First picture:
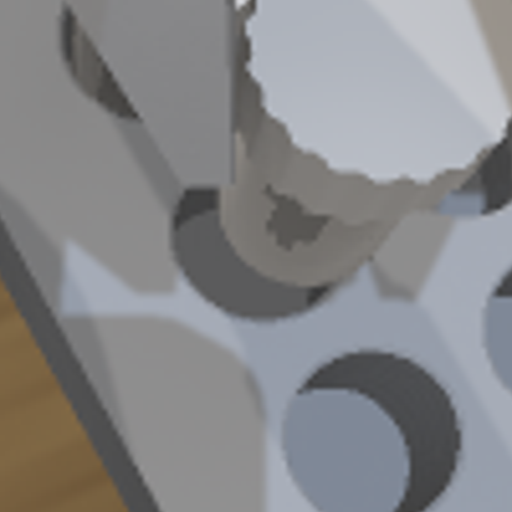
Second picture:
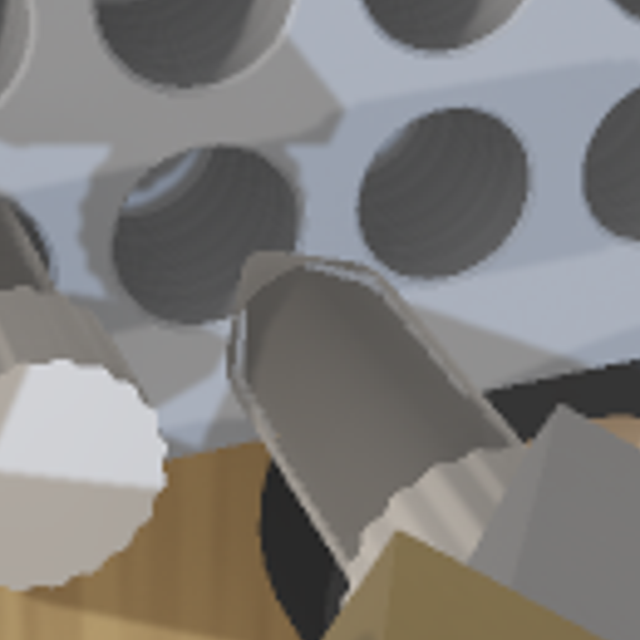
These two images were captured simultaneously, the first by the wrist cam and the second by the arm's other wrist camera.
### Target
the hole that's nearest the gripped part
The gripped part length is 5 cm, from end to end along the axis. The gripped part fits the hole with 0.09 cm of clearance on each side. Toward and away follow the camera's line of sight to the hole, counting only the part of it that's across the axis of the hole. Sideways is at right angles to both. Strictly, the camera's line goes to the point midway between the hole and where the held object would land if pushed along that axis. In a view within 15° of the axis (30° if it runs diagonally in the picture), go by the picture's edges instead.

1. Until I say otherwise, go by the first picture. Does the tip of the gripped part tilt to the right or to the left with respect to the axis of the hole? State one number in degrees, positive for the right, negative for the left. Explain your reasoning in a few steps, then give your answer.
Tip at (285, 236)
50 mm back along its center line: (389, 46)
If it were straight, that would be at (409, 48)
The difference has a component of 17.5 px to the left
At about 17.06 px/mm, that's 17.5 / 17.06 = 1.0 mm
Its back end leans asin(1.0 / 50) = 1° that way, so its tip points to the right
=> 1
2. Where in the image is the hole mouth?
(262, 232)
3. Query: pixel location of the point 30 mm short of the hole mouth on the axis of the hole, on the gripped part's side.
(317, 139)
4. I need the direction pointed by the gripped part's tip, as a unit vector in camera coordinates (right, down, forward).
[-0.13, -0.01, 0.99]
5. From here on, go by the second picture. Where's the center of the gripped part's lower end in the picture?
(263, 270)
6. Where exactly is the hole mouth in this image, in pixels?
(209, 239)
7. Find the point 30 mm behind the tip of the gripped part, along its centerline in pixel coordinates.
(414, 480)
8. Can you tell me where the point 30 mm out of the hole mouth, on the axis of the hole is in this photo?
(348, 426)
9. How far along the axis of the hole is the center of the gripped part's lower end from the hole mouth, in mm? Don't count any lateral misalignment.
6.8 mm
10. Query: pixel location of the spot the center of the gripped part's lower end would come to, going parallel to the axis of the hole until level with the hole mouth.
(235, 234)
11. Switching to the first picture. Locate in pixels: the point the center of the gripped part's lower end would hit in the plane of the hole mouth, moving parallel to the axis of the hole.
(274, 253)
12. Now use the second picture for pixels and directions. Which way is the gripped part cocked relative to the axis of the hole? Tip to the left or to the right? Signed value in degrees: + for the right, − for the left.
1
